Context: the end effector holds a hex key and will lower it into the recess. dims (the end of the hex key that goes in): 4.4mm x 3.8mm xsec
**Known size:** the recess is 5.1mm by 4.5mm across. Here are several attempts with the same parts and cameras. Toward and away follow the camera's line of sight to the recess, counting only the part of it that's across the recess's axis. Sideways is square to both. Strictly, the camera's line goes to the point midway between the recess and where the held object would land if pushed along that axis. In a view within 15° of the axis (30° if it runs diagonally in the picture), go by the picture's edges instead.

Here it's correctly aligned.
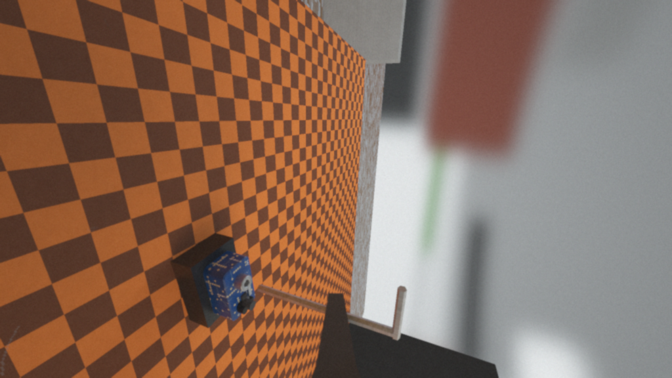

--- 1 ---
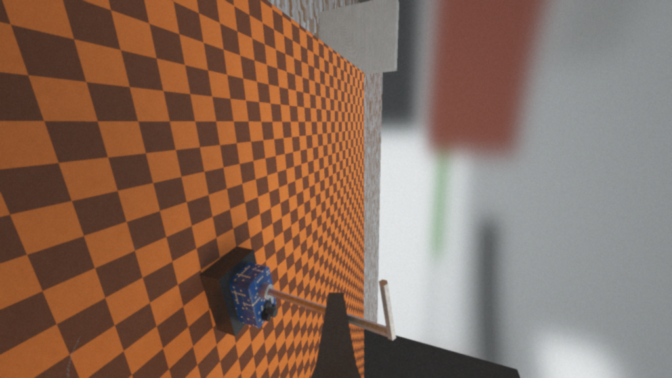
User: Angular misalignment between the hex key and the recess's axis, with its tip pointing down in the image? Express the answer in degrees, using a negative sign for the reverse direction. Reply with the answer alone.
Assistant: -3
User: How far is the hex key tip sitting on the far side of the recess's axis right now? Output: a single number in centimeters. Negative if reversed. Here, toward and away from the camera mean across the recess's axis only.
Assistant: -0.3
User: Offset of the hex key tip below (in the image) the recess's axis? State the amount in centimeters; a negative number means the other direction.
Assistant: 0.0
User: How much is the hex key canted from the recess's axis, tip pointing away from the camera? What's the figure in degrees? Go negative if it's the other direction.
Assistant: 12
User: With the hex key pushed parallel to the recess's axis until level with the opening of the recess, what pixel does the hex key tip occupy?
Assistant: [267, 290]
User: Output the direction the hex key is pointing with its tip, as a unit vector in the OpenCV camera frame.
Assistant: [-0.84, 0.00, 0.54]

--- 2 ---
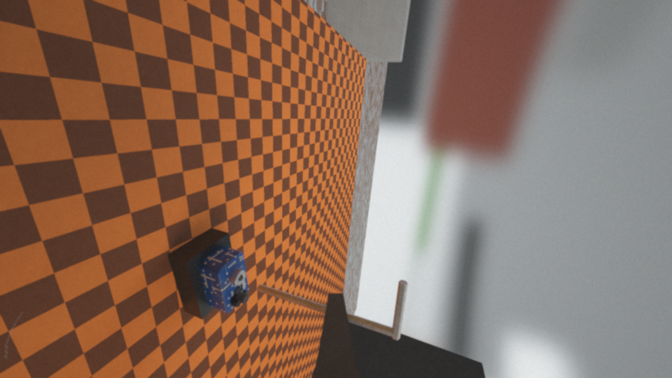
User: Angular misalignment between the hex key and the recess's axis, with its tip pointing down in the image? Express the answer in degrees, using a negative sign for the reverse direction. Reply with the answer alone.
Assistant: 2
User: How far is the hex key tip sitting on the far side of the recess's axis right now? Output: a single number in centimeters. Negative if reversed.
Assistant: -0.3
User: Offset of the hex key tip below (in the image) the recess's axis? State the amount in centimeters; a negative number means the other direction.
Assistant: 0.1
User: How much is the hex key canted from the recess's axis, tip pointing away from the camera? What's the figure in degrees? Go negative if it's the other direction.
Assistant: 2
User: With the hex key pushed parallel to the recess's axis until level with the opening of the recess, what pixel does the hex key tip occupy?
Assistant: [237, 279]
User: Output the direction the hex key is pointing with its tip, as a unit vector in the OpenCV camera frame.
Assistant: [-0.93, -0.14, 0.33]

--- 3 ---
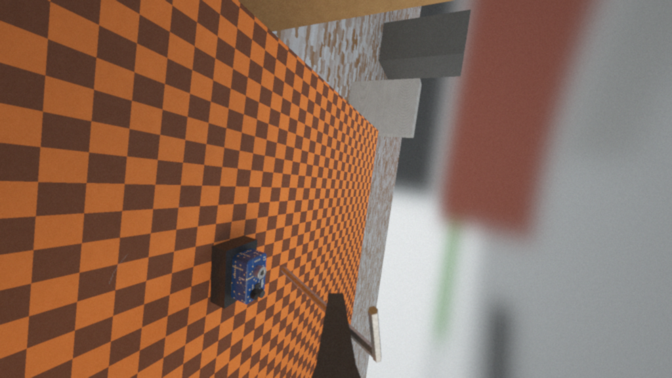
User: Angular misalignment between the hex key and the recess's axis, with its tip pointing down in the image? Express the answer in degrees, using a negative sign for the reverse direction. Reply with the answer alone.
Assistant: -15
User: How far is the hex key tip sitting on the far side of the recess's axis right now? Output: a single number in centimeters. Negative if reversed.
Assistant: -2.1
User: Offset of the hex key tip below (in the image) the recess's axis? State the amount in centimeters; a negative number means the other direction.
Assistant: -0.8
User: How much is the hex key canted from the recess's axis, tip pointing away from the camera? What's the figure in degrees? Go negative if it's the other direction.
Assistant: 16
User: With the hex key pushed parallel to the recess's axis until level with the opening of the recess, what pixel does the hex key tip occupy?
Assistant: [251, 257]
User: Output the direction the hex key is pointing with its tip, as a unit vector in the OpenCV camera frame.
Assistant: [-0.67, -0.22, 0.71]

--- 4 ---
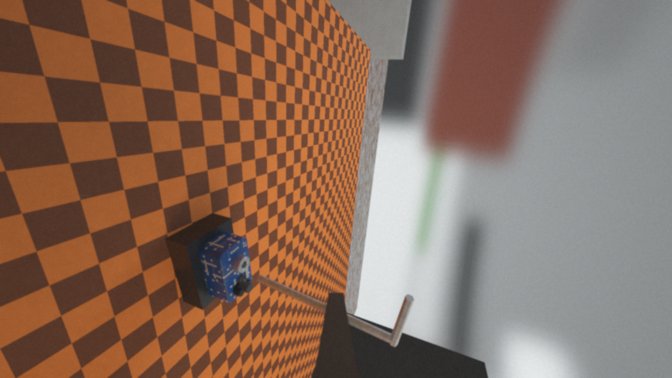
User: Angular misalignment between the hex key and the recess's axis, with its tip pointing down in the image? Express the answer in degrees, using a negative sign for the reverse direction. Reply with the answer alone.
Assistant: -4
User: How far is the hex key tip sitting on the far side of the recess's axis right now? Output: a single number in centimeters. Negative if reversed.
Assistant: 0.6
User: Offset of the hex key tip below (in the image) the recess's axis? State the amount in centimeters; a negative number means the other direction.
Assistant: 0.4
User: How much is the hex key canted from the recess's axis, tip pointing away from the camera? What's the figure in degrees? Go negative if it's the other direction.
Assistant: -4
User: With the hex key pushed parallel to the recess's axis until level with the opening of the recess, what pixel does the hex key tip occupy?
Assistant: [246, 273]
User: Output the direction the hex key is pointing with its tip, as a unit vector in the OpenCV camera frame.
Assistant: [-0.92, -0.27, 0.28]

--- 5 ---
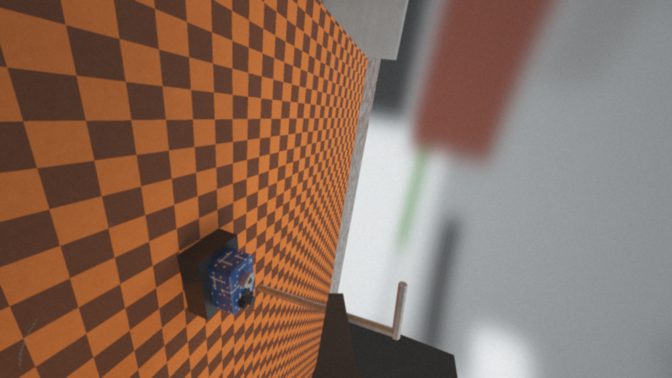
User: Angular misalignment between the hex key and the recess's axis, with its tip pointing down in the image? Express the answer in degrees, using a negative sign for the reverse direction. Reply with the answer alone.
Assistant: 3
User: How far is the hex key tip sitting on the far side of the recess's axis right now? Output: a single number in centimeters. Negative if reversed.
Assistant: -0.7
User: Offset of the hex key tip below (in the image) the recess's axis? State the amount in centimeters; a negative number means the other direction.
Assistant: 0.2
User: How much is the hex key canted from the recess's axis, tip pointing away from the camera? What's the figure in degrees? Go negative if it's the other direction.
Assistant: 7
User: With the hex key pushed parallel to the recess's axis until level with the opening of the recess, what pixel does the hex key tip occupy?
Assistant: [244, 281]
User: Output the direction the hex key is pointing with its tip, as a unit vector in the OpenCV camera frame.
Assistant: [-0.93, -0.14, 0.33]

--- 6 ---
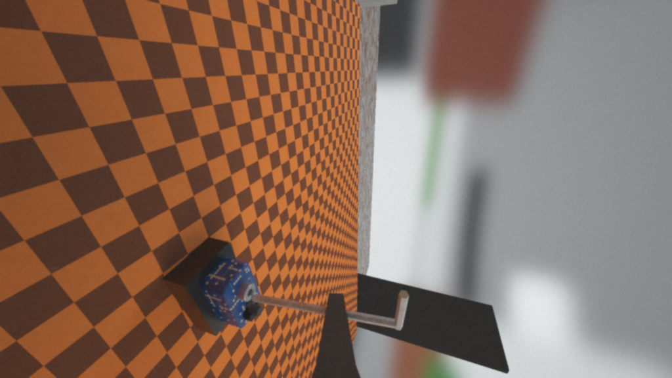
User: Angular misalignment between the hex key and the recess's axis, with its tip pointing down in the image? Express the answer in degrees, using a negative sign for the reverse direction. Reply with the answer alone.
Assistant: 6
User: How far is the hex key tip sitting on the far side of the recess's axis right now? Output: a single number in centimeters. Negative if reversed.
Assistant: 0.5
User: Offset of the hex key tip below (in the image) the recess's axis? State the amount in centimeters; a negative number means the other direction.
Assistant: 0.2
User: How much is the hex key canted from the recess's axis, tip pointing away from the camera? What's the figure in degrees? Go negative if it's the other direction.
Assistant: -3
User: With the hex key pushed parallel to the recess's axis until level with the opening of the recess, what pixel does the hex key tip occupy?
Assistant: [253, 297]
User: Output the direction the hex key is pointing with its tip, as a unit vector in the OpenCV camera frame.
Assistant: [-0.97, -0.07, 0.21]

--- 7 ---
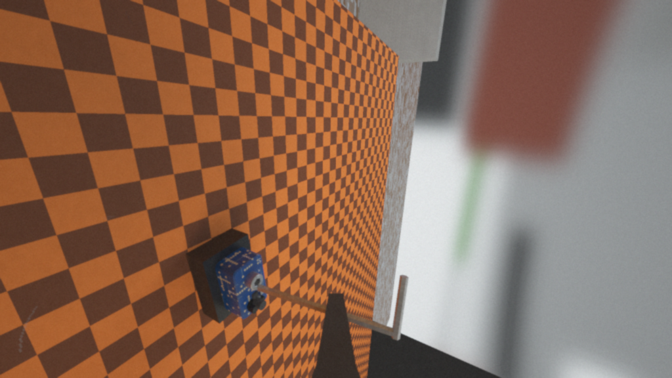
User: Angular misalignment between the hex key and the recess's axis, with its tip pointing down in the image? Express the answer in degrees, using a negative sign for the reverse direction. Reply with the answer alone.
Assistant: 6
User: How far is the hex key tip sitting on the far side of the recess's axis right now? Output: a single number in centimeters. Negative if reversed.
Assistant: 0.3
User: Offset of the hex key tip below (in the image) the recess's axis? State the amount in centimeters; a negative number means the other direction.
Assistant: 0.2
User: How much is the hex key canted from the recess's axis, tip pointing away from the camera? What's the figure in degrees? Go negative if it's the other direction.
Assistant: -5
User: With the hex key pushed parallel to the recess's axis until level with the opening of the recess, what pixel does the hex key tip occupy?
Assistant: [258, 287]
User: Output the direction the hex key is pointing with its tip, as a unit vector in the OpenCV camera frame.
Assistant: [-0.93, -0.14, 0.33]
